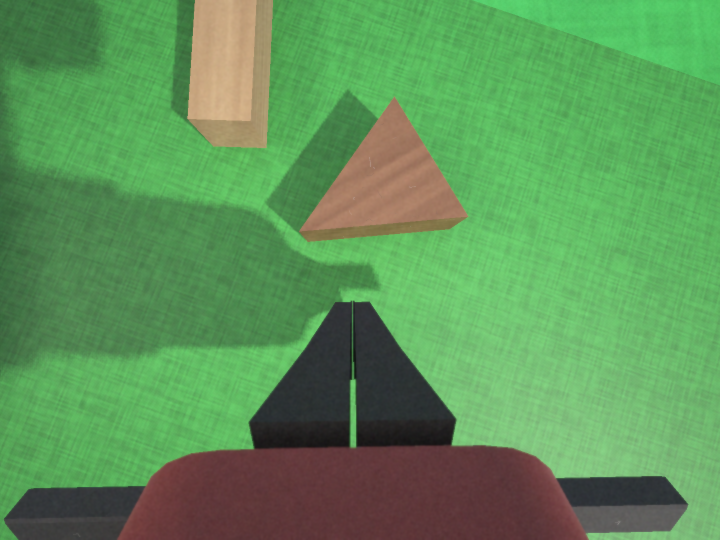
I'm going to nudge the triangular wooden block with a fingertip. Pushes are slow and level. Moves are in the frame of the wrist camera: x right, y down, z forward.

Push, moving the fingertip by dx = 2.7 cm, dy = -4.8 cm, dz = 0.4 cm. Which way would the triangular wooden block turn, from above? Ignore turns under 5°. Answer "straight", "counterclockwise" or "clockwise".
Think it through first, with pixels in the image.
The push goes from [352, 314] to [426, 184].
In the image, it goes mostly up.
The center of mass is at [384, 190].
The push's line passes right of the center of mass.
Pushing up, right of the center of mass, turns it counterclockwise.
Answer: counterclockwise

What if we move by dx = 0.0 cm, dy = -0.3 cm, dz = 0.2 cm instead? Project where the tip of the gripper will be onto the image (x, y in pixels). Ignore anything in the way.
[352, 304]
